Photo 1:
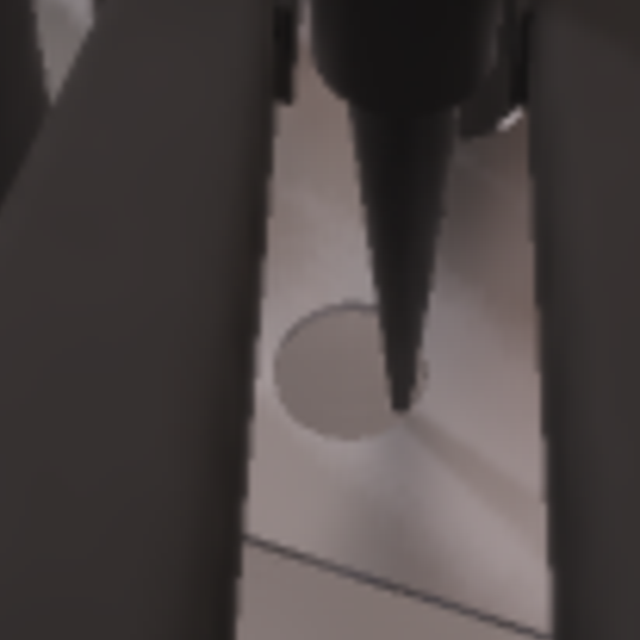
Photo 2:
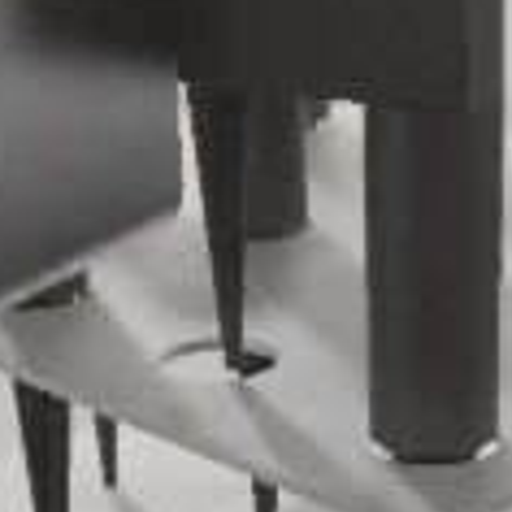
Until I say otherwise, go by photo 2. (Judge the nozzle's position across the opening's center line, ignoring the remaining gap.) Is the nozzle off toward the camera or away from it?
toward

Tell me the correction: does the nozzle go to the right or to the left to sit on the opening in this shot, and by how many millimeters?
To the left, 1.6 millimeters

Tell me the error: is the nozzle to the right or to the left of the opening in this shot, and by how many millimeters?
To the right, 1.6 millimeters

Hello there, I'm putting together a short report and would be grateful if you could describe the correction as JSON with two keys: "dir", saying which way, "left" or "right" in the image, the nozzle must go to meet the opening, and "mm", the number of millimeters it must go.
{"dir": "left", "mm": 1.6}
